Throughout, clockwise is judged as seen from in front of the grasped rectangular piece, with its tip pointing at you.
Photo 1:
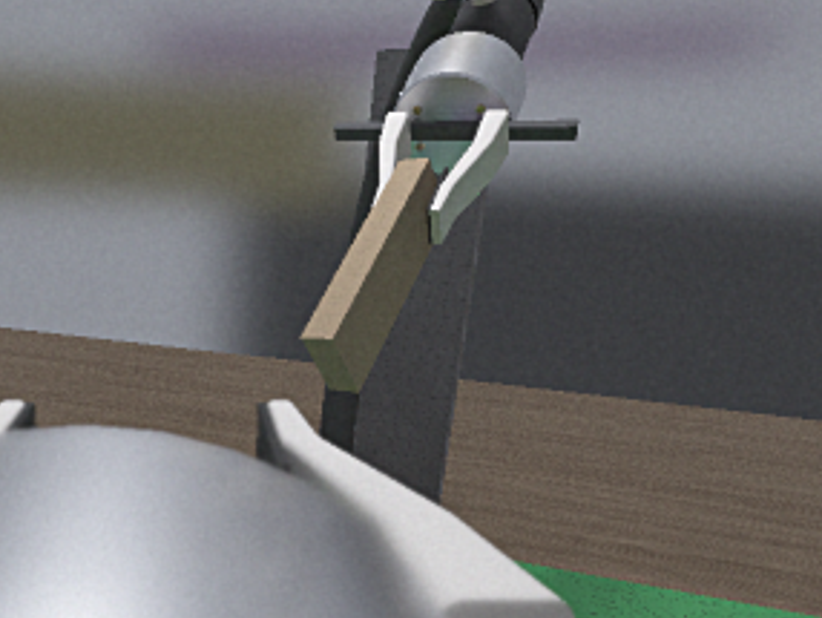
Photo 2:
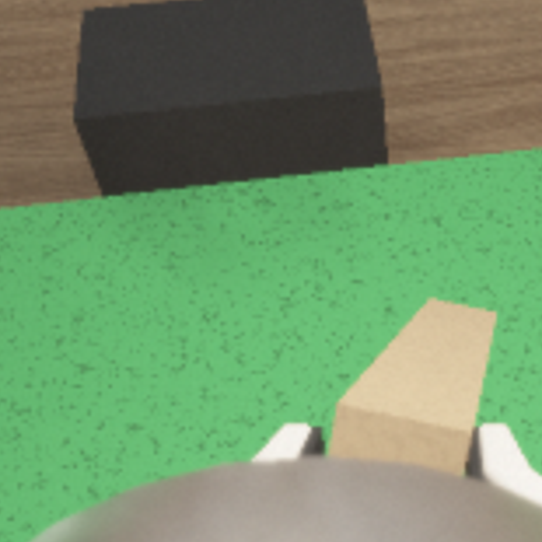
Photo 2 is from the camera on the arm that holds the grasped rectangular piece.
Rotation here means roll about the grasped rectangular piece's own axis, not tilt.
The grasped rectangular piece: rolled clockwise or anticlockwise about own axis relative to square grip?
Anticlockwise
